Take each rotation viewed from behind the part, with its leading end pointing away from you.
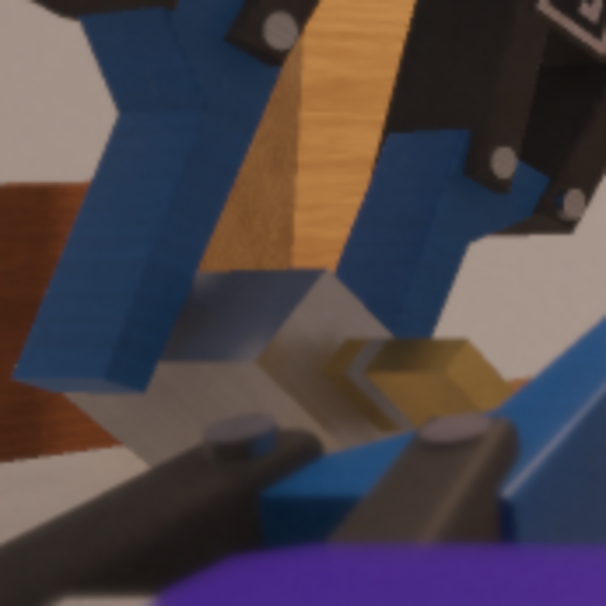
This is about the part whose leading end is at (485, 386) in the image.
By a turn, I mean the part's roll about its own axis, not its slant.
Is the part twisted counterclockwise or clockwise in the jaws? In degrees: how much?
counterclockwise, 19.4°

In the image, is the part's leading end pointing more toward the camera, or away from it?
toward
